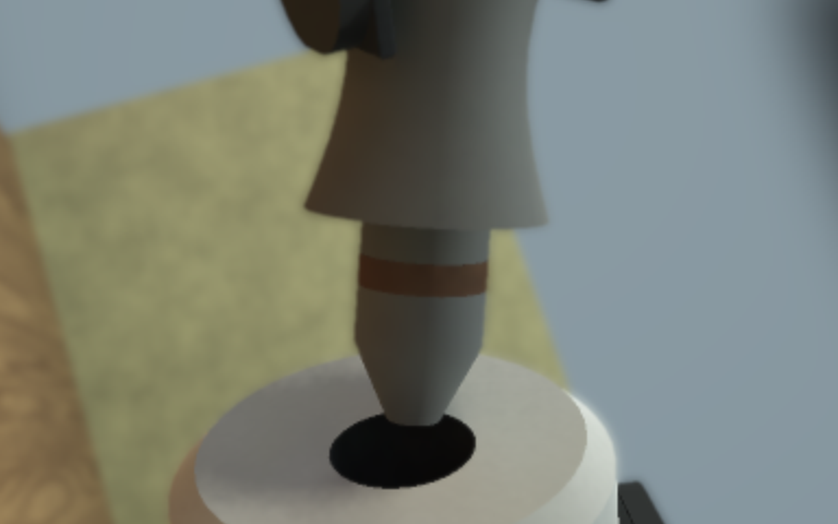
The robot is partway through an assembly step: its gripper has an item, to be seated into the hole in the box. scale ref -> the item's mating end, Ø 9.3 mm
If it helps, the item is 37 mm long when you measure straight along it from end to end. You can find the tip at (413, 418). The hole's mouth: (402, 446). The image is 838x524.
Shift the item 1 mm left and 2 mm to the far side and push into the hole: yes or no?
No. That move goes the wrong way. Tilt the item's tail end 8 deg left and 13 deg to the near side, pivoting on its tip. Move the item 1 mm left and 2 mm to the near side. Then guide it straight in.
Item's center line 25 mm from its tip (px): (436, 69)
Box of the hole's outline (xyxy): [329, 409, 475, 488]
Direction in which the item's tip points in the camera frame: [-0.07, 1.00, -0.01]
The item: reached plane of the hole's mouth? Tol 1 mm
Yes
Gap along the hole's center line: 1 mm
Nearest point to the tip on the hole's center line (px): (401, 434)
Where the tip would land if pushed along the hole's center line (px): (413, 430)
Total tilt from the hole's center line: 15 deg
